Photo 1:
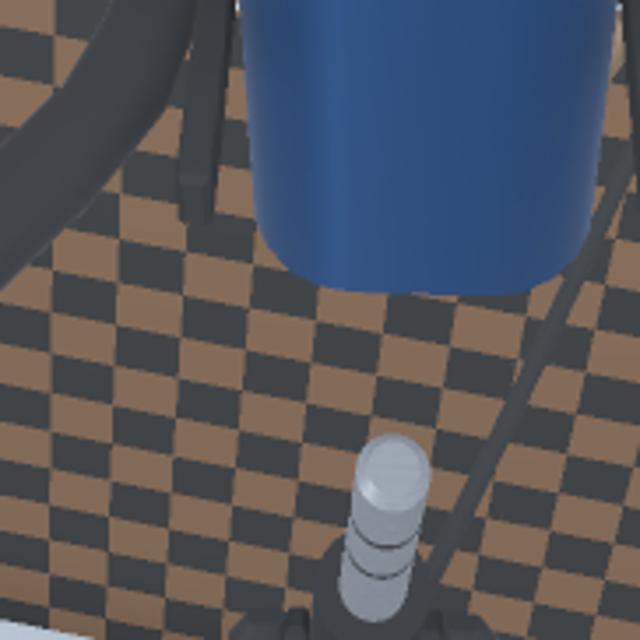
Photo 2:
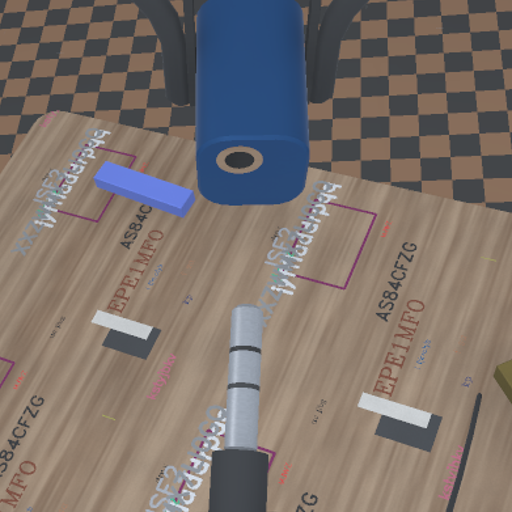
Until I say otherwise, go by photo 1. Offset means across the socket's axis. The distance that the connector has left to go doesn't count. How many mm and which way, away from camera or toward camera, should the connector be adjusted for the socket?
3.5 mm away from the camera.
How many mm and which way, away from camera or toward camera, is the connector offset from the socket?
3.5 mm toward the camera.
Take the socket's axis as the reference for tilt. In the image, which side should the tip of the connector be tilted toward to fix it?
Left
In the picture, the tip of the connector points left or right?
right
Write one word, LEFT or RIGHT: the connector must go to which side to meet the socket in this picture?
LEFT
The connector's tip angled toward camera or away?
toward
